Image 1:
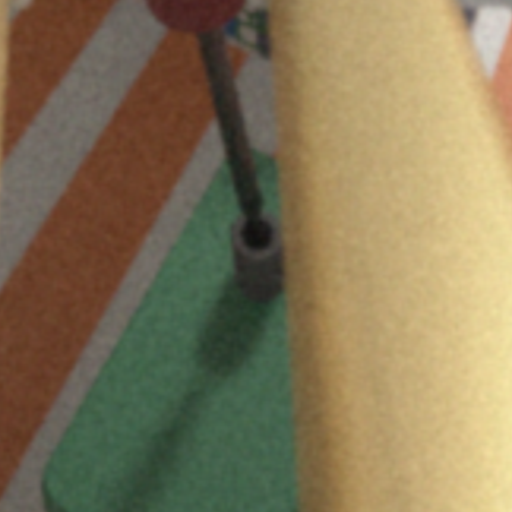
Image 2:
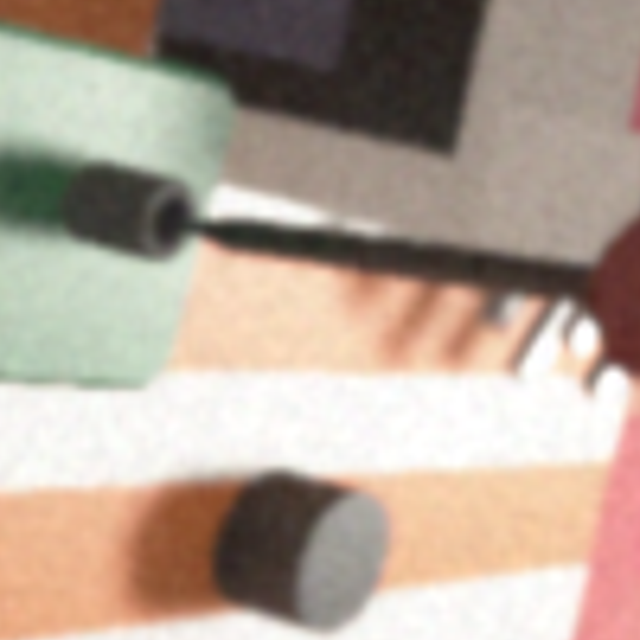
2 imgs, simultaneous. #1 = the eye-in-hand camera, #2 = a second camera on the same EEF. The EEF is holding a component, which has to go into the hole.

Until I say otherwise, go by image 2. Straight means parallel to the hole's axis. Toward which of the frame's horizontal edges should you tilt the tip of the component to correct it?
Toward the top edge
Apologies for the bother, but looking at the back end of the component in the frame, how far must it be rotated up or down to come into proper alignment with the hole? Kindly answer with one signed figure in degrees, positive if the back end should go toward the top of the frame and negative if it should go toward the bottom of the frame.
-5°
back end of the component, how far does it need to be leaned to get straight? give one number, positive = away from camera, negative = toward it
+3°
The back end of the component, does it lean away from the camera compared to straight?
No
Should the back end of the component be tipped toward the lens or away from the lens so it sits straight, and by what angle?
Away from the lens, 3°
